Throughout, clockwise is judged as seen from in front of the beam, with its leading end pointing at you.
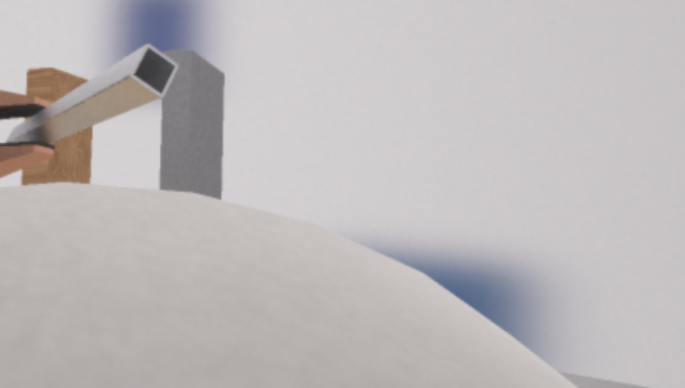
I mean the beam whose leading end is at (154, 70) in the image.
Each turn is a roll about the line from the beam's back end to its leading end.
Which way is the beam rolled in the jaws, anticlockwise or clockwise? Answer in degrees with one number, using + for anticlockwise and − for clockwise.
-29
